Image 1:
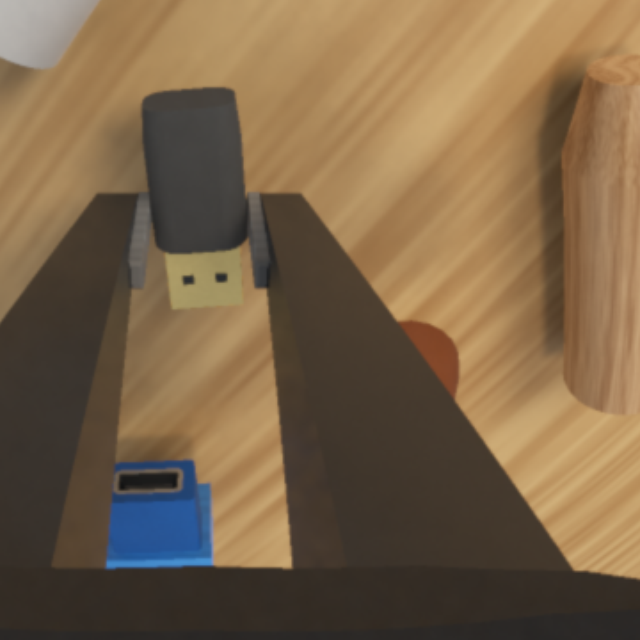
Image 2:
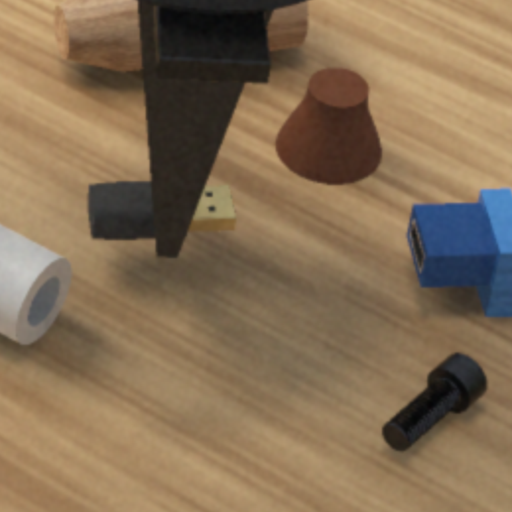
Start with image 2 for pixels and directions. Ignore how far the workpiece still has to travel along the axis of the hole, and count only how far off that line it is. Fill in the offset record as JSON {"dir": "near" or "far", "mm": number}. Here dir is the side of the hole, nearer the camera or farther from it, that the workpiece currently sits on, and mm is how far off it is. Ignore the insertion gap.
{"dir": "far", "mm": 11.1}
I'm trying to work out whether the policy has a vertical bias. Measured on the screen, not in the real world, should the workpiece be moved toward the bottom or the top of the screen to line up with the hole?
Bottom
